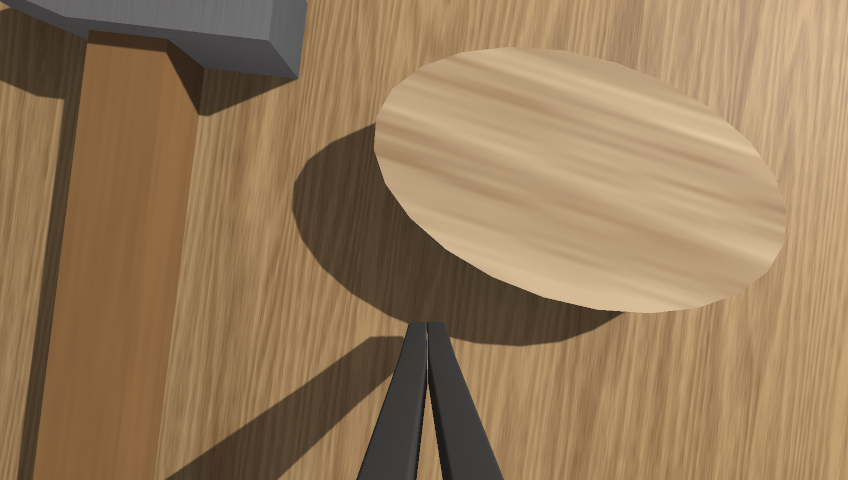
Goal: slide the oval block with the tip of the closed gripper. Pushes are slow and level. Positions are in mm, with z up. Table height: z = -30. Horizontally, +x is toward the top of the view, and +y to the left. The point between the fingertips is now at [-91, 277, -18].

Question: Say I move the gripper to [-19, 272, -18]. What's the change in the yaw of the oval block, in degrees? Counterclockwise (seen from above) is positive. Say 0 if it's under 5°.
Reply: -34

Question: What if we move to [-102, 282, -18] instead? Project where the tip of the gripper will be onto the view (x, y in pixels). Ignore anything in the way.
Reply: [412, 368]

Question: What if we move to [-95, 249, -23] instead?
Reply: [509, 345]
